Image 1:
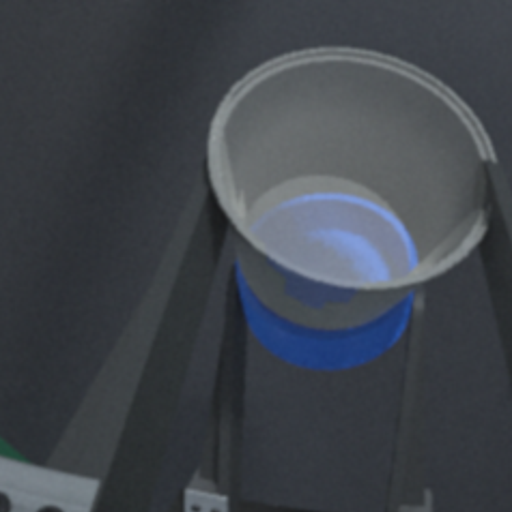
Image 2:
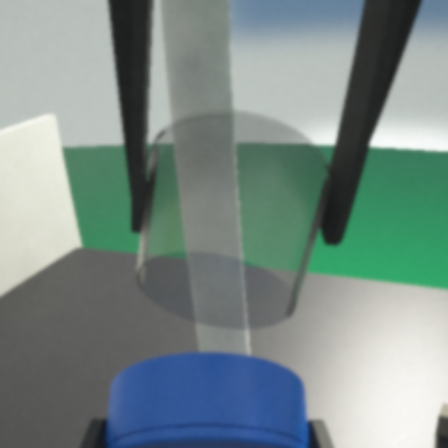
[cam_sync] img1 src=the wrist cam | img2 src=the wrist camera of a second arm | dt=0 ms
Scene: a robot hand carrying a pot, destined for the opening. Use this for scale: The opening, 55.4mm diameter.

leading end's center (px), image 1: [326, 247]
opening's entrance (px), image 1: [326, 260]
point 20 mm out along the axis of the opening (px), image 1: [325, 225]
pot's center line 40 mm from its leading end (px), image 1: [351, 171]
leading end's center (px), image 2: [215, 295]
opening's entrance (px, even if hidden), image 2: [207, 395]
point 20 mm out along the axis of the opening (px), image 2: [208, 339]
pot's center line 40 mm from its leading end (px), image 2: [235, 195]
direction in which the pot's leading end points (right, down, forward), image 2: [-0.20, 0.88, -0.44]
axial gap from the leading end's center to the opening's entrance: 28.2 mm
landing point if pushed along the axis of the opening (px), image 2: [215, 376]
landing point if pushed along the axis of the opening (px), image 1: [327, 297]

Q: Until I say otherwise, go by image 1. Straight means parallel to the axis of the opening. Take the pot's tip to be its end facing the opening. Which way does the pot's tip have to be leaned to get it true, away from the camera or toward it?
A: Toward

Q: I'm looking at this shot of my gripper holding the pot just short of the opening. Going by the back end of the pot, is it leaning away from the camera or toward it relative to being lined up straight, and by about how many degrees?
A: Toward the camera, 8.3°

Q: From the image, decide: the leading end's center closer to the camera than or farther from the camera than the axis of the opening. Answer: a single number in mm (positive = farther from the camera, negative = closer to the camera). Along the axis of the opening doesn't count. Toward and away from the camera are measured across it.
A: -14.6

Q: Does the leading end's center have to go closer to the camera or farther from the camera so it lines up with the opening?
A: farther

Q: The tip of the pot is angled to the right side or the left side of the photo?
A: It is angled to the left side.

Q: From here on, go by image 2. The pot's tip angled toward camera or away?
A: away

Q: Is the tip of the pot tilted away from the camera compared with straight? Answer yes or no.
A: yes
